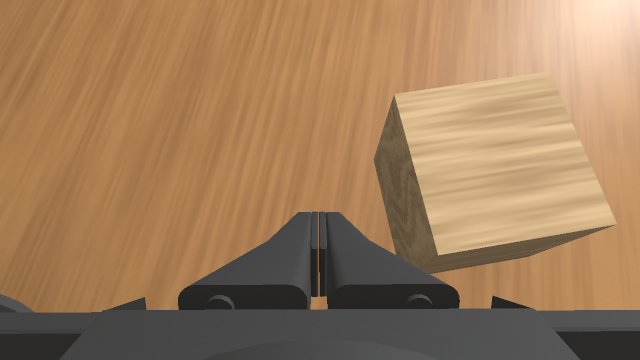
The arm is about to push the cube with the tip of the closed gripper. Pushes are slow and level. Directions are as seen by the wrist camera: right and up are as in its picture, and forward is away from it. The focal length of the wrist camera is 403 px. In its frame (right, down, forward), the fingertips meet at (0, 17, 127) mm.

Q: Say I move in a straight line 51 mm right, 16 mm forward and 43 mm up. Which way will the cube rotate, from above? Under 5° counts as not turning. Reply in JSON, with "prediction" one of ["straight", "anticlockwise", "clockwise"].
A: {"prediction": "clockwise"}
